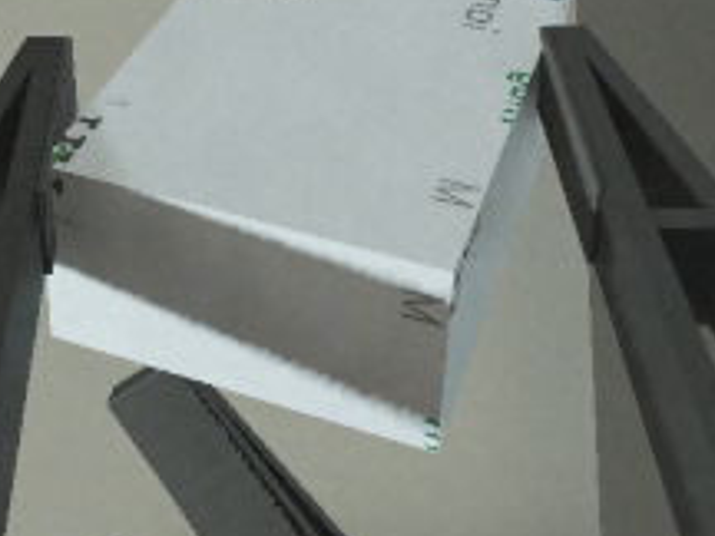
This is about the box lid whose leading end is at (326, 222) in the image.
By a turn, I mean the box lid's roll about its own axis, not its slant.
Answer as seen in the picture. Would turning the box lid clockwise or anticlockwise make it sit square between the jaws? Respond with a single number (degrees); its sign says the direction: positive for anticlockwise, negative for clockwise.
22

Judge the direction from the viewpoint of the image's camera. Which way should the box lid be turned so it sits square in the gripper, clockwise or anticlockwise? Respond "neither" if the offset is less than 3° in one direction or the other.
anticlockwise

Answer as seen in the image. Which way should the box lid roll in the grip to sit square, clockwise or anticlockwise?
anticlockwise

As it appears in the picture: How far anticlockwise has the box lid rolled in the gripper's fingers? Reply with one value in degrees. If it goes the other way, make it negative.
-22
